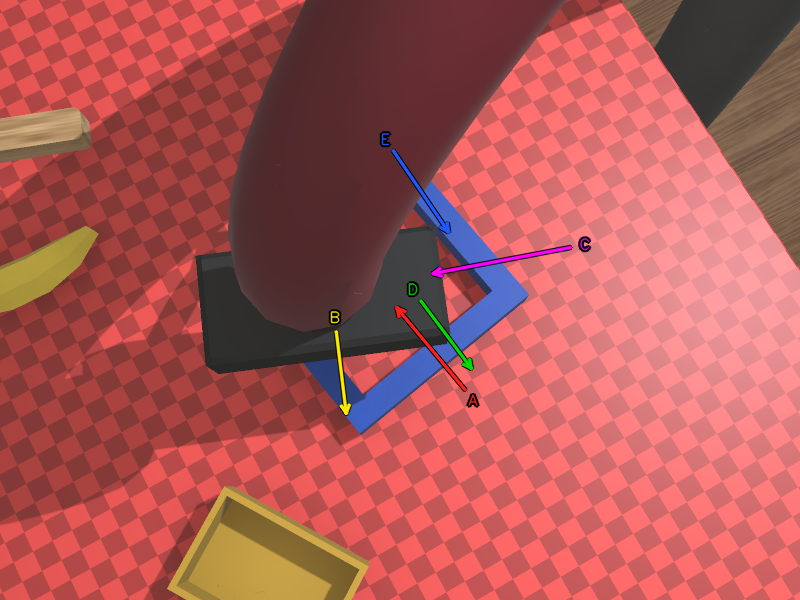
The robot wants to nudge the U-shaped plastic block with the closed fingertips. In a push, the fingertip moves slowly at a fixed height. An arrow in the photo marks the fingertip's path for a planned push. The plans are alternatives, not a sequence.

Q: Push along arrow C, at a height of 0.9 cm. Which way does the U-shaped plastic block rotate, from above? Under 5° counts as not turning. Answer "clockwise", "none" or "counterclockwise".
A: counterclockwise

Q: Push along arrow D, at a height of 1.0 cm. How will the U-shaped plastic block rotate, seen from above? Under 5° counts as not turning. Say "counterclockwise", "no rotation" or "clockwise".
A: clockwise

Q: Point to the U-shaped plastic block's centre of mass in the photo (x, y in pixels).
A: [407, 320]

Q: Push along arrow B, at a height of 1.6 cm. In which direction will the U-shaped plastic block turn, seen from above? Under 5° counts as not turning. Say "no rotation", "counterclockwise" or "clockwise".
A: counterclockwise
